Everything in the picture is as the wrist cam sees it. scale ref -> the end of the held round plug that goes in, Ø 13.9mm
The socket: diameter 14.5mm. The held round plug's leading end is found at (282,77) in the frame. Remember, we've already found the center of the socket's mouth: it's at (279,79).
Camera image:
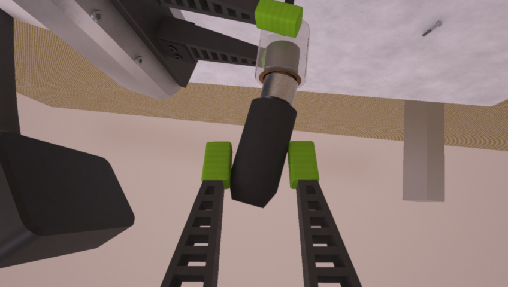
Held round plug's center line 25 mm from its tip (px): (266,134)
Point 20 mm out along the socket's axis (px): (274,124)
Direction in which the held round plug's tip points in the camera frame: [0.27, -0.94, 0.21]
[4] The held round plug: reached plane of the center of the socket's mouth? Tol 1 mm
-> Yes
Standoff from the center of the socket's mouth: 0.9 mm
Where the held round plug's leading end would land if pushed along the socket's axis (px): (282,75)
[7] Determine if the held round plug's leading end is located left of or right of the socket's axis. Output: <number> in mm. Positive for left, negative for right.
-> -1.0
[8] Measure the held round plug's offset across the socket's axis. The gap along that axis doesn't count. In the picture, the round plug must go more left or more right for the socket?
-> More left
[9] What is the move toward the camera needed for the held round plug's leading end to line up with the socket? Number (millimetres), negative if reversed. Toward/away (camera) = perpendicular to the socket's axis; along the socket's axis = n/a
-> -3.5
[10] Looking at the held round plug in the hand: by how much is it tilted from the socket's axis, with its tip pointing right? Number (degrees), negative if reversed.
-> 8
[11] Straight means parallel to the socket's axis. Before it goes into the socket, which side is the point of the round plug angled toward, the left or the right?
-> It's angled toward the right.
